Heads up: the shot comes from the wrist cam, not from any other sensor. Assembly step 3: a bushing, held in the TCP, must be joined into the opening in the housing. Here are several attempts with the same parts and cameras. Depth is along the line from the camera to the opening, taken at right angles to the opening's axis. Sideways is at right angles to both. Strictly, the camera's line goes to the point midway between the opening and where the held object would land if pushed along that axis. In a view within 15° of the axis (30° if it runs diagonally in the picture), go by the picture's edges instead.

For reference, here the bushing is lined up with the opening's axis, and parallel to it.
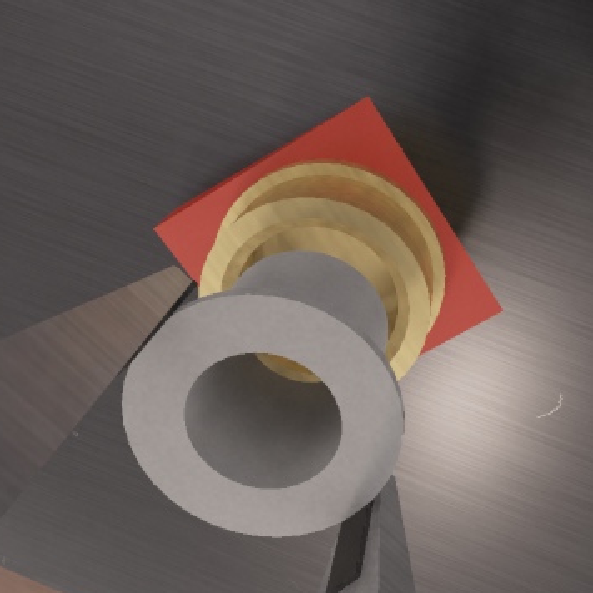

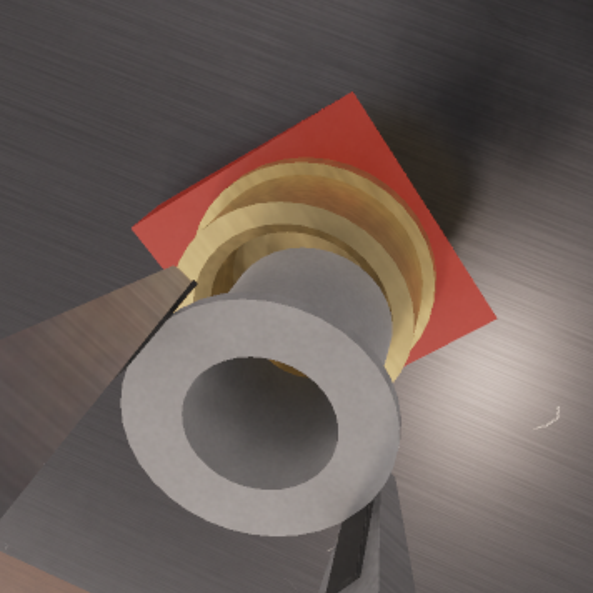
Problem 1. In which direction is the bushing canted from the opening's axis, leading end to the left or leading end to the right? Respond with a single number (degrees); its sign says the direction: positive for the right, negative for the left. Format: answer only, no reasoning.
0
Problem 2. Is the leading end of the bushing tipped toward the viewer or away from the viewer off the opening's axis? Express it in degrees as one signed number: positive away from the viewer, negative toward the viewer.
0

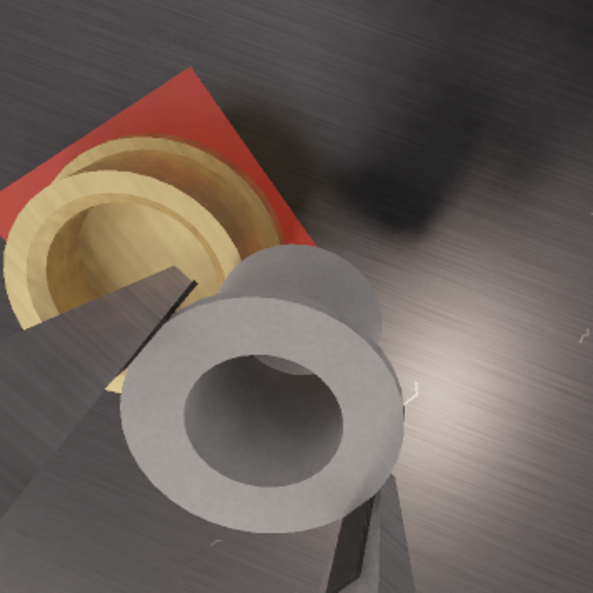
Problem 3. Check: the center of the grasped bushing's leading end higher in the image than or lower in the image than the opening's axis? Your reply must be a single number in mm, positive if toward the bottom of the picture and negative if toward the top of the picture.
4
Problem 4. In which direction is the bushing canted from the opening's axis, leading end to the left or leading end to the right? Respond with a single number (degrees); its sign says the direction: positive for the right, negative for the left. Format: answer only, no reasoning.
-2
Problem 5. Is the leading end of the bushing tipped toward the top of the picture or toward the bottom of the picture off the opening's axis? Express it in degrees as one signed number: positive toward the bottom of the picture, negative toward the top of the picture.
-2

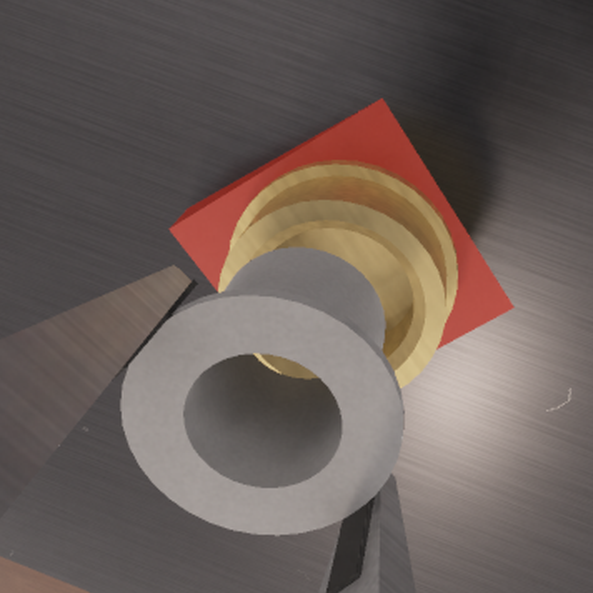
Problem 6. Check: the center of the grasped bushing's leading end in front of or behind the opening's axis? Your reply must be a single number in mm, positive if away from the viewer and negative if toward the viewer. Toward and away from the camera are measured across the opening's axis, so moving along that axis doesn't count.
0
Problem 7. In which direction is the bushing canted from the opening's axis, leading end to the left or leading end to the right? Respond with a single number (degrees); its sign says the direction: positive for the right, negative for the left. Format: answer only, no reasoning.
0
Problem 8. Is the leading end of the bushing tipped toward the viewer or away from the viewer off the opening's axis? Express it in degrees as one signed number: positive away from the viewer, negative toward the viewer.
0

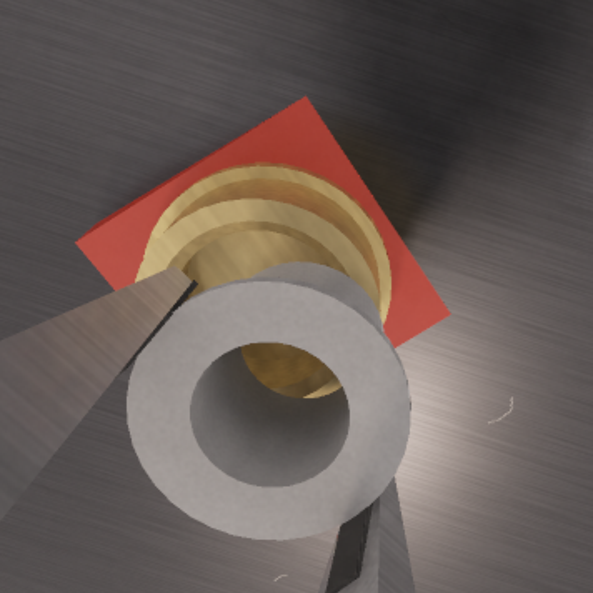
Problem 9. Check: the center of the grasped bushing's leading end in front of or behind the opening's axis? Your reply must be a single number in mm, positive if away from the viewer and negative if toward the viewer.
2
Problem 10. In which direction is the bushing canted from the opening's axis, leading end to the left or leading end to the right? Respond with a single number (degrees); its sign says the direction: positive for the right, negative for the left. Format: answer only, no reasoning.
5
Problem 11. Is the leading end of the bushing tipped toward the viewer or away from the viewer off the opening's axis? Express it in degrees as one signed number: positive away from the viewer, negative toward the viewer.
3

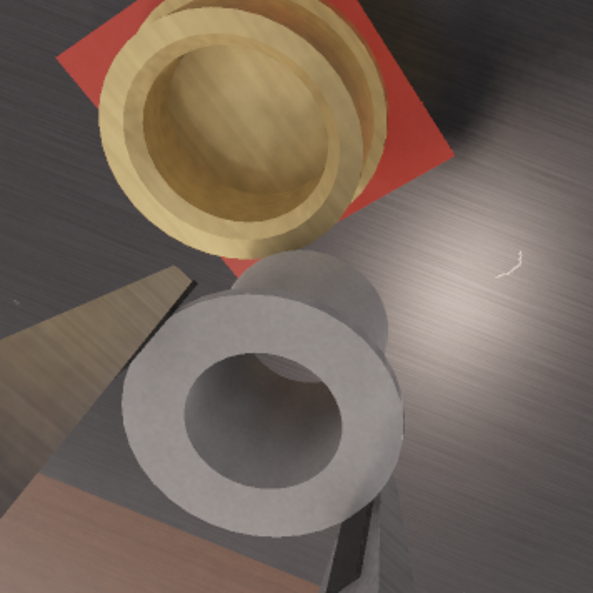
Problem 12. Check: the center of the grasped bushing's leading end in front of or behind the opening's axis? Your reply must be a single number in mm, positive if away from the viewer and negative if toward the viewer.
19
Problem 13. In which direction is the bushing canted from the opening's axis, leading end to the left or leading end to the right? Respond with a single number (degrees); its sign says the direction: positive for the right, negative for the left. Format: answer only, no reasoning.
3
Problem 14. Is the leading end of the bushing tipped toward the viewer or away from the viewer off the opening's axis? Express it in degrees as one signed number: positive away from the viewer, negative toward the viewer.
6

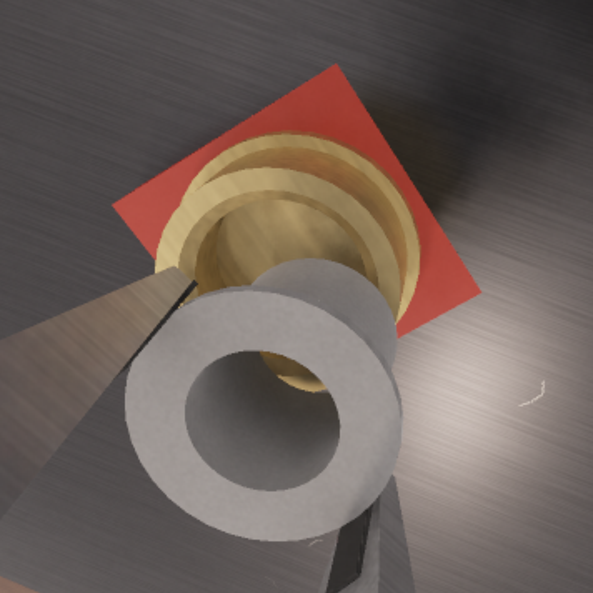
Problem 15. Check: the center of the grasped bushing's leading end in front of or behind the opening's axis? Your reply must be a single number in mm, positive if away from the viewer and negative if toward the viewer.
4
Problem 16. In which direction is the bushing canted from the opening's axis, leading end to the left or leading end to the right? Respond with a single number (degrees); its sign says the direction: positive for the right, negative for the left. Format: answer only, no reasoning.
4
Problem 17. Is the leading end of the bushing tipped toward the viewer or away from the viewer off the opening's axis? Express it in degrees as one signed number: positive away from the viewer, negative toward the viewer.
1

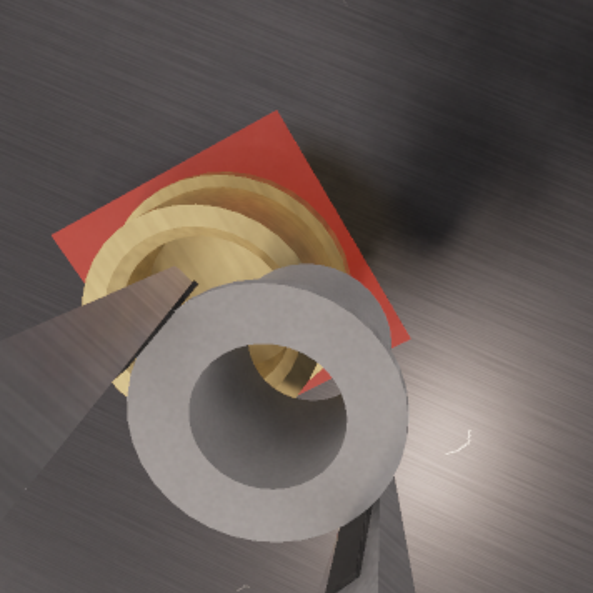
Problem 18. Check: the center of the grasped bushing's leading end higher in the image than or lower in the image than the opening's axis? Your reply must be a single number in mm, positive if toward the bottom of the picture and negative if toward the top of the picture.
3
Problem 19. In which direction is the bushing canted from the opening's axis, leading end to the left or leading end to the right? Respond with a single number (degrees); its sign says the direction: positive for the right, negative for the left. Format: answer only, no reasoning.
0
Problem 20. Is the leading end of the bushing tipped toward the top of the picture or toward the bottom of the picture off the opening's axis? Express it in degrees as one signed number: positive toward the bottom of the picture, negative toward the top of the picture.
2
